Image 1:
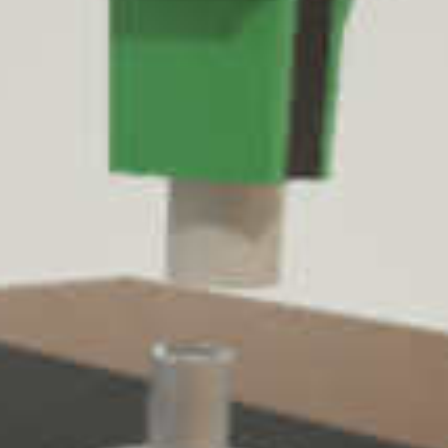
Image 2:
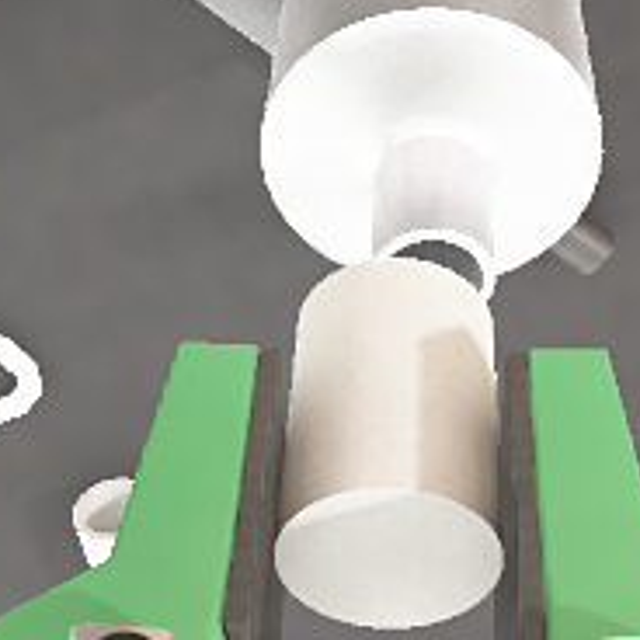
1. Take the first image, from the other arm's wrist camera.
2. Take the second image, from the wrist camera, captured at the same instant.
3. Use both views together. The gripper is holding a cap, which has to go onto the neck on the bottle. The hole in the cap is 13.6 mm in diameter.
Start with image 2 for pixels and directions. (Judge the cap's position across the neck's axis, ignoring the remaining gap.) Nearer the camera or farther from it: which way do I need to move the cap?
Farther from it.
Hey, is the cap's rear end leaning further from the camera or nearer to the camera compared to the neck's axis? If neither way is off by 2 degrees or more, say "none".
none
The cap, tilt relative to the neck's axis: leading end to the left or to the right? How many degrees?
0 degrees
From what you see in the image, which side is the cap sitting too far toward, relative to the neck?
The left
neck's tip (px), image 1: [191, 351]
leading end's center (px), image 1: [222, 280]
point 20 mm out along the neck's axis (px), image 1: [198, 215]
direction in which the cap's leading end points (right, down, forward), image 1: [-0.06, 0.96, 0.26]
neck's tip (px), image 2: [432, 279]
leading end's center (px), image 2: [395, 329]
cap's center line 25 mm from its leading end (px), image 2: [389, 543]
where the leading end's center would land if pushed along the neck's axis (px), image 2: [397, 254]
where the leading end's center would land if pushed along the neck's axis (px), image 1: [218, 350]
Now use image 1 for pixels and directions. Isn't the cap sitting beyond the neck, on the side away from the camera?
Yes
